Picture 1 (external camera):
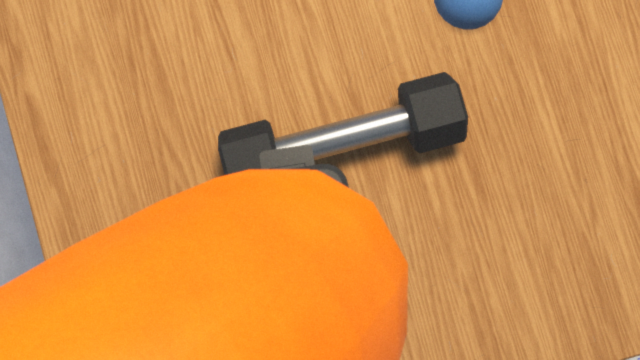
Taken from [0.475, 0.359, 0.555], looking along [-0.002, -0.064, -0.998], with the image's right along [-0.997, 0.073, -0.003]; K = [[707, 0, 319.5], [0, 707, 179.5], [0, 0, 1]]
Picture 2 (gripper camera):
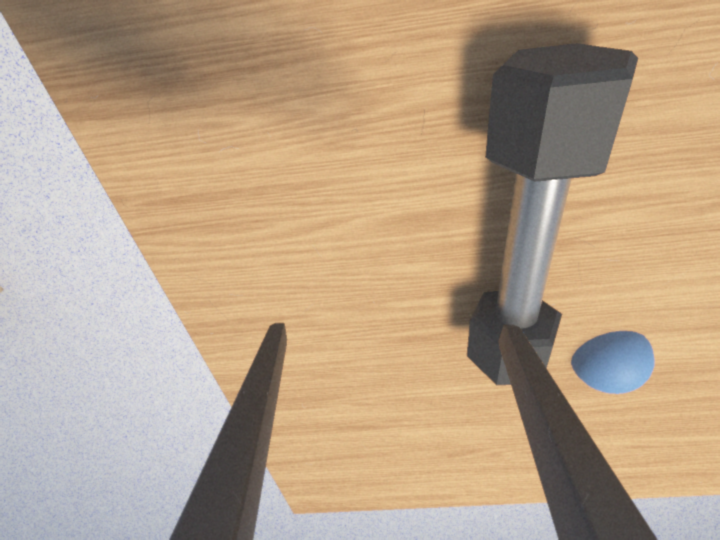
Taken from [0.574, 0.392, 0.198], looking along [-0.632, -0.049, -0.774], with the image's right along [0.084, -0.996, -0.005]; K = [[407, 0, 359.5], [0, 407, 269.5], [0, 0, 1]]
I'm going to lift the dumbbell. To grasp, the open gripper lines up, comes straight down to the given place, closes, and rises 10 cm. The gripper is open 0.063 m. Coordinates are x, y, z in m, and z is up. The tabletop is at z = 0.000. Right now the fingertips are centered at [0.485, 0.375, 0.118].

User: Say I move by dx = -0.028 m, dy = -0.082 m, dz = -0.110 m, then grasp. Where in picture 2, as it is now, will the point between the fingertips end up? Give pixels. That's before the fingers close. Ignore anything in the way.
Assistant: [521, 226]

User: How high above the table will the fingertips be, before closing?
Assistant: 0.007 m

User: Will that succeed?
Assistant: Yes.
